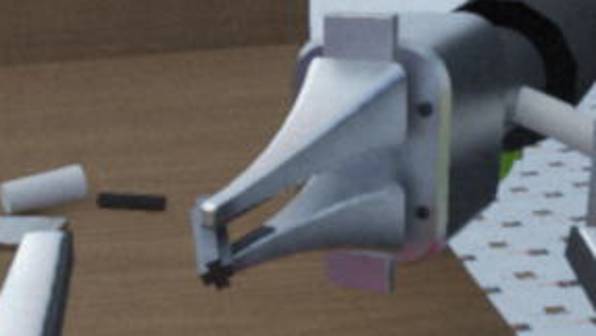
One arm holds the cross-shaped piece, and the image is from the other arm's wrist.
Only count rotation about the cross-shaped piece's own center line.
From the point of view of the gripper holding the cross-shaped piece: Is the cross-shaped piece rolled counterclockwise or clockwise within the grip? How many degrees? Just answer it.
19° clockwise

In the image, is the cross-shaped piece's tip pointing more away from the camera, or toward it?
toward
